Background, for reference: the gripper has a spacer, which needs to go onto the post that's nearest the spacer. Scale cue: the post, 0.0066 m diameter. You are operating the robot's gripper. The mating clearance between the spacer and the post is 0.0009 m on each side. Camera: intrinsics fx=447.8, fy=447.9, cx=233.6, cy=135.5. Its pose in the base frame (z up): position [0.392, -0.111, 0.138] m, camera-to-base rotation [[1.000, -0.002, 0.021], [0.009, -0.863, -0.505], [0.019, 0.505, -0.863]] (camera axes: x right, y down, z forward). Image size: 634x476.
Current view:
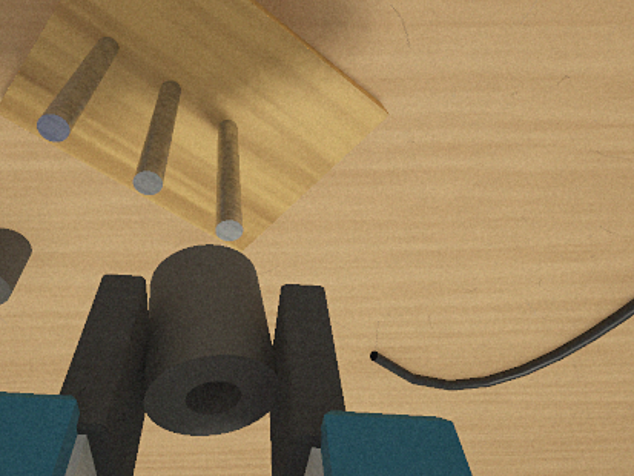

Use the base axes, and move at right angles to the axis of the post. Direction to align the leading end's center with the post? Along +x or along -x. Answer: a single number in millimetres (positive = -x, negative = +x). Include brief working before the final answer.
Move right ≈ 5.1 mm, along [1.00, -0.02, 0.00]
Move to the far side ≈ 5.9 mm, along [-0.02, -1.00, 0.00]
x: 5.1 × 1.0 + 5.9 × -0.02 = 5.0 mm
Answer: -5.0

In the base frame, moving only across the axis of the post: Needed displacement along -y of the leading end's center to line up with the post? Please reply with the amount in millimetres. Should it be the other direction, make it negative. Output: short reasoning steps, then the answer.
Move right ≈ 5.1 mm, along [1.00, -0.02, 0.00]
Move to the far side ≈ 5.9 mm, along [-0.02, -1.00, 0.00]
y: 5.1 × -0.02 + 5.9 × -1.0 = -6.0 mm
Answer: +6.0

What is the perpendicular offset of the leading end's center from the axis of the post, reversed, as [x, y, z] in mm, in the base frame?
[4.9, -6.0, 0.0]

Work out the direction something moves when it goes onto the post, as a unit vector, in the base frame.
[0.00, 0.00, -1.00]

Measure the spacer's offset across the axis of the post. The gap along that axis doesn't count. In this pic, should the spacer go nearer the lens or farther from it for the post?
Farther

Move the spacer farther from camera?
Yes

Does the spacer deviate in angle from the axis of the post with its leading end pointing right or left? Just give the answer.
Left
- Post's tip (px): (229, 230)
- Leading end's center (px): (204, 283)
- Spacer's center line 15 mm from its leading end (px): (210, 355)
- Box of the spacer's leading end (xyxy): [150, 243, 257, 319]
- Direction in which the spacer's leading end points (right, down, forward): [-0.12, -0.49, 0.86]
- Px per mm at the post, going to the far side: 3.2
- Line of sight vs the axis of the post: 42 deg
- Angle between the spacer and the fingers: 9 deg

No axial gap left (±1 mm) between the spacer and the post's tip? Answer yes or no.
No
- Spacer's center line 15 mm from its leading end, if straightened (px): (200, 357)
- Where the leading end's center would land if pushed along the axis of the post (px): (207, 211)
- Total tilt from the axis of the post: 6 deg
